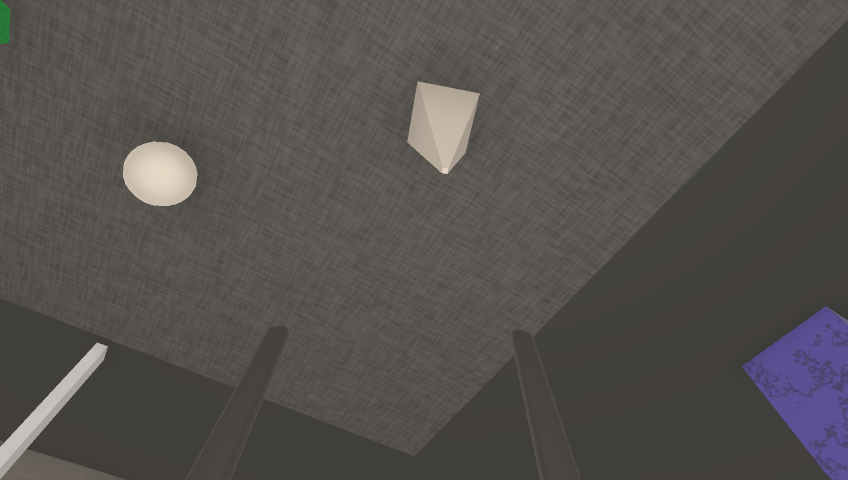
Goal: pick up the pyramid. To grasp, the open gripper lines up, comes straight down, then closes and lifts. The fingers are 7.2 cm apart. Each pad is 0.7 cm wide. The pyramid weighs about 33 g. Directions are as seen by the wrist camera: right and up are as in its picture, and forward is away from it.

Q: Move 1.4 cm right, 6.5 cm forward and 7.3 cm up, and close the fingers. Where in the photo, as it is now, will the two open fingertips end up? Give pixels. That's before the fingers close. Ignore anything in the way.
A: (360, 147) and (514, 148)

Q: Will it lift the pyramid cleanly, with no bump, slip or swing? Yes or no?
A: Yes
